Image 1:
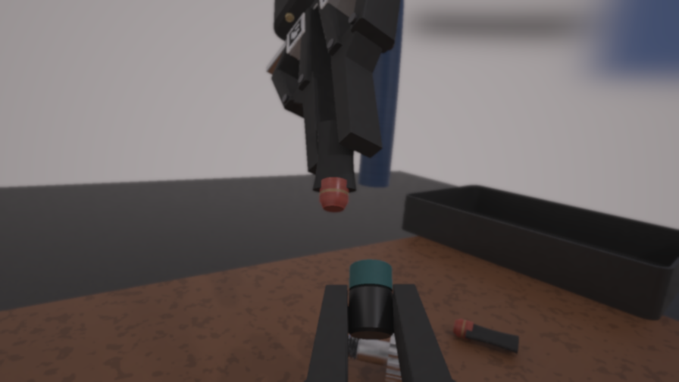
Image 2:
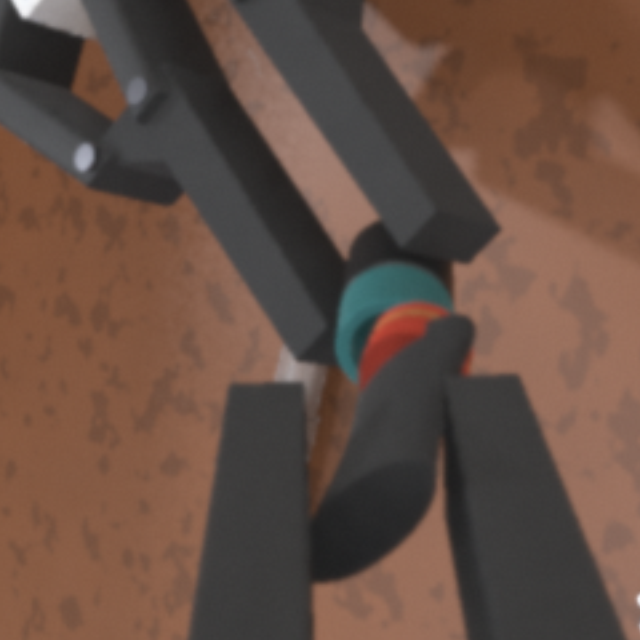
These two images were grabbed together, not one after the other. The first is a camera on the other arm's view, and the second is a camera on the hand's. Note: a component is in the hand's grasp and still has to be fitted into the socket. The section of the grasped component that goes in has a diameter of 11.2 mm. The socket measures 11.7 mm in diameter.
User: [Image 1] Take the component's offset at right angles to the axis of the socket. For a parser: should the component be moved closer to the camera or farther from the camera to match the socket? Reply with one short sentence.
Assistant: It should be moved farther from the camera.

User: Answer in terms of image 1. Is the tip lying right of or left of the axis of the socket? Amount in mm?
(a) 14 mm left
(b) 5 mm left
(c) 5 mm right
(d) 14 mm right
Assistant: a

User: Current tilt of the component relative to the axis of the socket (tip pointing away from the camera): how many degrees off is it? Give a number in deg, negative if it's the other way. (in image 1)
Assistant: 9.7
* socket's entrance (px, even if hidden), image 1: (370, 266)
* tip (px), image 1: (333, 209)
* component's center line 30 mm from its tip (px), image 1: (336, 139)
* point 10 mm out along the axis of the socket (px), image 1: (370, 241)
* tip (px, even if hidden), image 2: (426, 336)
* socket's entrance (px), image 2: (394, 350)
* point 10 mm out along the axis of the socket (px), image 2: (392, 394)
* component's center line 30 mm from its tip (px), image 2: (378, 479)
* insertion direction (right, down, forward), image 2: [0.14, -0.39, 0.91]
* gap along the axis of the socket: 20 mm
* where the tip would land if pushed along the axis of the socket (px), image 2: (428, 249)
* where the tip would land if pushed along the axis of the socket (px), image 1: (330, 259)
